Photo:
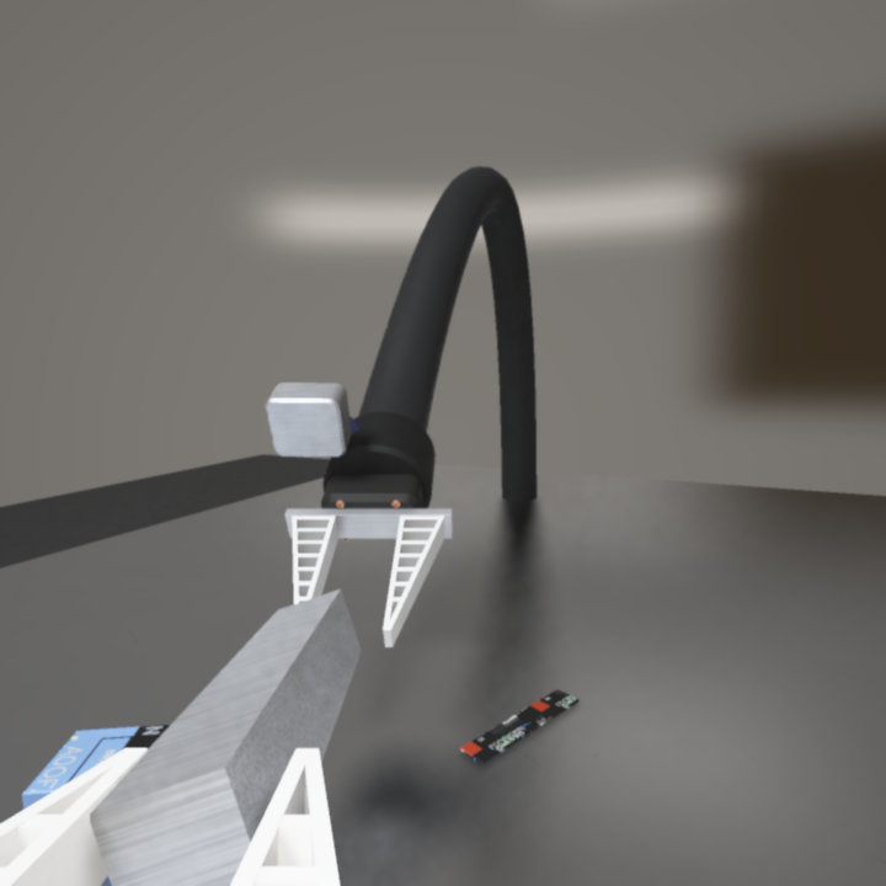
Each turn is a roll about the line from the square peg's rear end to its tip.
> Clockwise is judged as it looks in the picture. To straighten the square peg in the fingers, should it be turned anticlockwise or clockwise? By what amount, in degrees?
19° clockwise
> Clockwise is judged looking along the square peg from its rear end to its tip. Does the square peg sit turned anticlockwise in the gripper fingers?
yes
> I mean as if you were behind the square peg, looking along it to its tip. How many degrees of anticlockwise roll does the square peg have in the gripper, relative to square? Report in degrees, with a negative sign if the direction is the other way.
19
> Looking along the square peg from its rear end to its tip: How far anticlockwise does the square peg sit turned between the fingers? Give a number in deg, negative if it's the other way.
19
